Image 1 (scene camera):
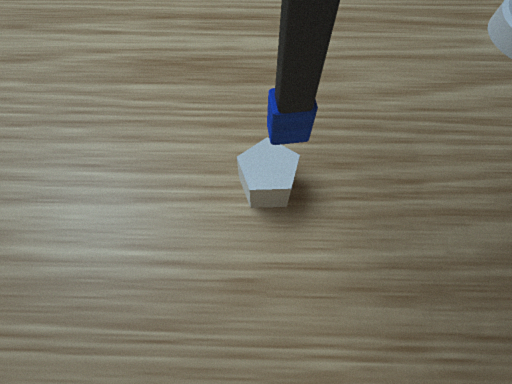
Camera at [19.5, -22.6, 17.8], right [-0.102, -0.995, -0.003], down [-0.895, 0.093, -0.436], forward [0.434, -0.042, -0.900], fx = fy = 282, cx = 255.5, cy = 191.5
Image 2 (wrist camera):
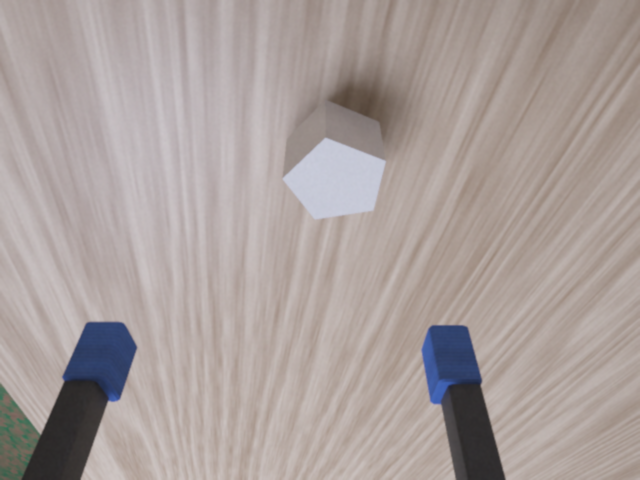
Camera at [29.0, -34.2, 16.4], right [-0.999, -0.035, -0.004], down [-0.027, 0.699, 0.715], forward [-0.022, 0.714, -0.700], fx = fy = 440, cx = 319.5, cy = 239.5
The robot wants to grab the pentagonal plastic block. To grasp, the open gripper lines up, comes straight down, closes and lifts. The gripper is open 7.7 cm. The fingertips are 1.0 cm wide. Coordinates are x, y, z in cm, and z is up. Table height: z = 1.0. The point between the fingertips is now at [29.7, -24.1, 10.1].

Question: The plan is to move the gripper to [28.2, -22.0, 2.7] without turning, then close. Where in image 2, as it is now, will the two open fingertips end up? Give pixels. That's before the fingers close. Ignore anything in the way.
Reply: [235, 209] and [420, 211]

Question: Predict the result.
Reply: It slips out as the fingers close.
